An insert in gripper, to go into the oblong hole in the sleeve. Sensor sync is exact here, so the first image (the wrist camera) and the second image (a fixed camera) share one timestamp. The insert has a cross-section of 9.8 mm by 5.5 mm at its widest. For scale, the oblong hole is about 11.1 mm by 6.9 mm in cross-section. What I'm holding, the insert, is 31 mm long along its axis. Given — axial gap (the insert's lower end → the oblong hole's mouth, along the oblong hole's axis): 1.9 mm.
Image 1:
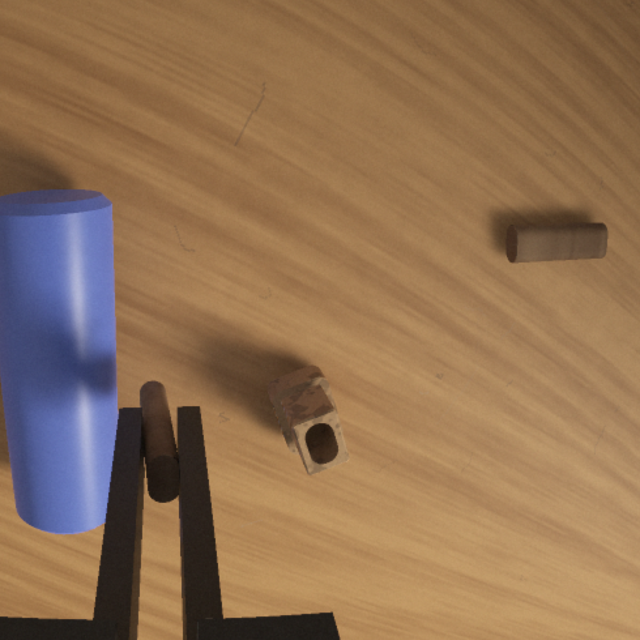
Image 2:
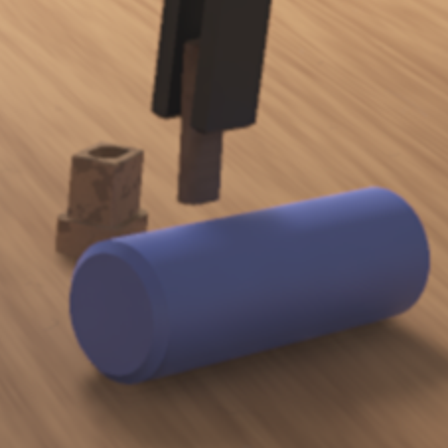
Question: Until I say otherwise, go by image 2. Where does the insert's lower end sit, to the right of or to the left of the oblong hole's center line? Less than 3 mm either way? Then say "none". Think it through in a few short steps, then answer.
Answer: Tip at [198, 200], oblong hole at [108, 152]
Gap along the axis ≈ 1.9 mm
Pushed straight in, it lands at [197, 209]
Its miss has a component of 93.7 px to the right
Scale that way ≈ 4.94 px/mm
Offset = 93.7 / 4.94 = 19.0 mm
Answer: right

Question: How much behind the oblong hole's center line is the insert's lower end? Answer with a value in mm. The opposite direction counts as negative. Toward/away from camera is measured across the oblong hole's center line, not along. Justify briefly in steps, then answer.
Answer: Image 2: tip at [198, 200], oblong hole at [108, 152]
Image 1: tip at [153, 401], oblong hole at [321, 443]
Let g be the gap along the axis, d the offset away from image 2's camera, and s the offset to the right in image 2
s ≈ 19.0 mm
In image 2 it looks -7.7 mm out along the axis: 0.96 g + 0.26 d - 0.01 s = -7.7
In image 1 it looks -23.7 mm out along the axis: 0.55 g + 0.8 d + 0.21 s = -23.7
Solving: g = 1.9 mm, d = -35.9 mm
Answer: -35.9

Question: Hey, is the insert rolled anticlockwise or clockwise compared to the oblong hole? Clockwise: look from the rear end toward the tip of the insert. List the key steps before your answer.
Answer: Across its tip, its midline runs from [188, 197] to [208, 203]
Matched to the oblong hole, that would run from [185, 198] to [211, 202]
So it's rolled about 21° clockwise
Answer: clockwise

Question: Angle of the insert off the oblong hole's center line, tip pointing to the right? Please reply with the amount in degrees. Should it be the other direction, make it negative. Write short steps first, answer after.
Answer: Tip at [198, 200]
10 mm back along its center line: [201, 150]
If it were straight, that would be at [203, 150]
The difference has a component of 2.2 px to the left
At about 5.16 px/mm, that's 2.2 / 5.16 = 0.4 mm
Its rear end leans asin(0.4 / 10) = 2° that way, so its tip points to the right
Answer: 2
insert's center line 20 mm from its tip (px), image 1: [159, 447]
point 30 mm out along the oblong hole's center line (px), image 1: [359, 521]
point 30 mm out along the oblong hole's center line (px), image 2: [120, 8]
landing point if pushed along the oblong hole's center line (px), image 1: [152, 397]

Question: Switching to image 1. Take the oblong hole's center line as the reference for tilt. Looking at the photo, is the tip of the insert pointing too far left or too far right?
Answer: It's pointing too far left.

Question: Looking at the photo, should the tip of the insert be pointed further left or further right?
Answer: It should be pointed further right.
